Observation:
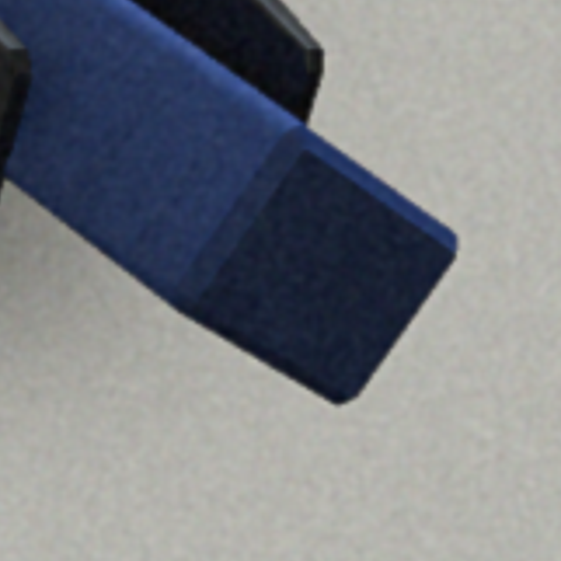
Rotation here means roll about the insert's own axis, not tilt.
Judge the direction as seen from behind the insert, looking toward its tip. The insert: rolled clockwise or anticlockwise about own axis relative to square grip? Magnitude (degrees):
26° anticlockwise
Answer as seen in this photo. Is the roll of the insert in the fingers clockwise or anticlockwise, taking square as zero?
Clockwise
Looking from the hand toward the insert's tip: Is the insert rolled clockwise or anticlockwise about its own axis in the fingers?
Anticlockwise
